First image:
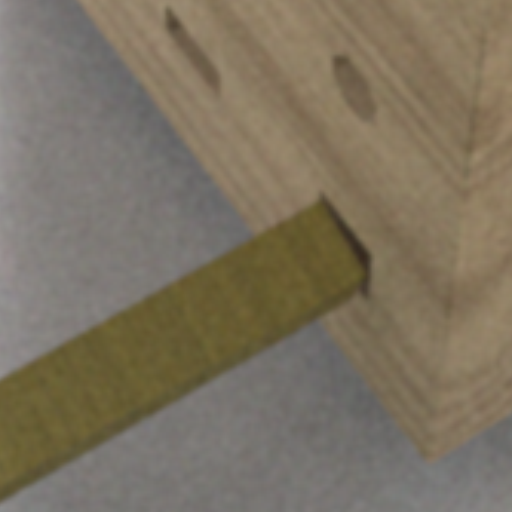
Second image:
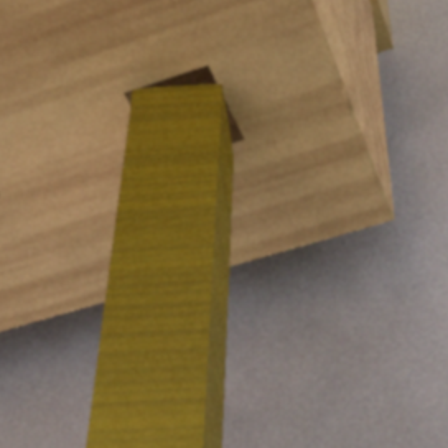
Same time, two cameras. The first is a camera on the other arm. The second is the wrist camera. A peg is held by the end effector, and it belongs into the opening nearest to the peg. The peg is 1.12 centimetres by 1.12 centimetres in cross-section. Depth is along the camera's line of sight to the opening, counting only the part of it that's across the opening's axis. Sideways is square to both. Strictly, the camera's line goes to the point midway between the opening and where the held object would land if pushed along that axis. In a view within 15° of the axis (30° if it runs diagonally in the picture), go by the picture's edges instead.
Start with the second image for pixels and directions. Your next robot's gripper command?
Twist the peg 15.7 degrees anticlockwise, as seen from its tail end. Then push it straight in.

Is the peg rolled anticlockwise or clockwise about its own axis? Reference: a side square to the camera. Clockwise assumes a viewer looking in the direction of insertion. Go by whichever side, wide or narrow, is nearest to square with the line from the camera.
Anticlockwise
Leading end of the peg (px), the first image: (335, 250)
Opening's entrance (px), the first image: (344, 245)
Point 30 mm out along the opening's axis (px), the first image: (143, 361)
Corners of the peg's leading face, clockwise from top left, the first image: (319, 199), (366, 275), (350, 300), (305, 226)
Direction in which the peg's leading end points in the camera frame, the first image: [0.84, -0.40, 0.36]
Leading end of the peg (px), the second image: (185, 124)
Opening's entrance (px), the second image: (185, 116)
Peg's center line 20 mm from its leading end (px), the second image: (176, 230)
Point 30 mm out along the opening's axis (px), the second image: (174, 278)
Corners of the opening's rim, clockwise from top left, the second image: (123, 92), (208, 64), (244, 139), (164, 164)
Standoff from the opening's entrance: 1.3 mm
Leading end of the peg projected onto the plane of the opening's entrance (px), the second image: (185, 118)
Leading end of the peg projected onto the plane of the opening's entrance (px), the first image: (343, 245)

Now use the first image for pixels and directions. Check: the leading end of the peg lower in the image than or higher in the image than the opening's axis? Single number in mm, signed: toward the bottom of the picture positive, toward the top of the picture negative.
0.0
